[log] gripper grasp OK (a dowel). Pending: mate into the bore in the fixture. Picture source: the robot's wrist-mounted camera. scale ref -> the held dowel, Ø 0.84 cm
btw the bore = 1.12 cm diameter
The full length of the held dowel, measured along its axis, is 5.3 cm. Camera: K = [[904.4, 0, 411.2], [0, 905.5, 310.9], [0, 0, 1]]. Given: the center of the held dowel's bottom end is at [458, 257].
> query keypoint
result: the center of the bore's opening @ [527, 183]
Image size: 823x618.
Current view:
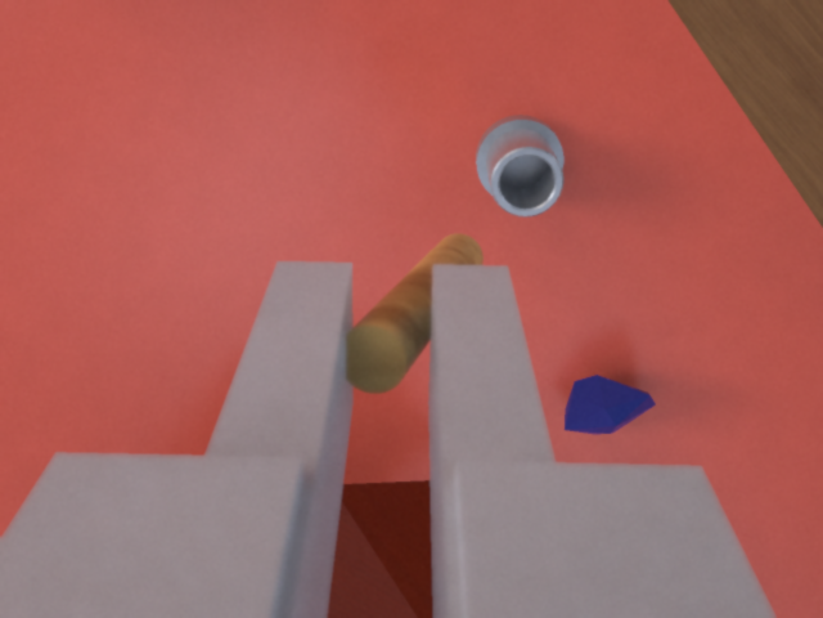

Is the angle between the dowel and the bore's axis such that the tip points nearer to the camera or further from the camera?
further
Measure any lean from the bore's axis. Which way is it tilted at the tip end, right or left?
right
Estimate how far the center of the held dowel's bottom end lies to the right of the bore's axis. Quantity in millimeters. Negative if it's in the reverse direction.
-15.3
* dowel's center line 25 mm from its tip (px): [425, 296]
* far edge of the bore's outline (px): [532, 208]
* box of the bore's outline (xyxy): [499, 156, 555, 209]
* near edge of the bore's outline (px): [521, 157]
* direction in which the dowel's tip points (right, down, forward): [0.24, -0.28, 0.93]
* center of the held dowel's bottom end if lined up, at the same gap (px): [548, 244]
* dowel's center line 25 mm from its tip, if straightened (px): [465, 323]
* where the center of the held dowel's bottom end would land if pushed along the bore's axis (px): [452, 195]
